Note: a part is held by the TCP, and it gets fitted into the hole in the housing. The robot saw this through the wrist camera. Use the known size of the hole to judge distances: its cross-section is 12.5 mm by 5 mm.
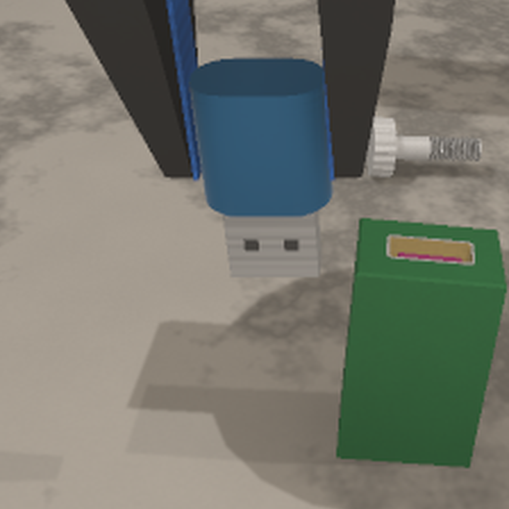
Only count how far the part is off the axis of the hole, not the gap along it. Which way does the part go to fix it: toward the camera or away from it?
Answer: Away from the camera, 11.2 mm.
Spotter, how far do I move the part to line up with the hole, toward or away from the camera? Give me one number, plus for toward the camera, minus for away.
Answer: -11.2 mm
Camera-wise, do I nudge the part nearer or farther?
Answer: farther
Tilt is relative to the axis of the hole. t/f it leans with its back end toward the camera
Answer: true
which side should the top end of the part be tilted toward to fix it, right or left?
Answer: right
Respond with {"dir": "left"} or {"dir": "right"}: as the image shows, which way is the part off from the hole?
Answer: {"dir": "left"}
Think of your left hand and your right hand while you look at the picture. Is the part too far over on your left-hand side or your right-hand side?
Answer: It's too far over on the left-hand side.
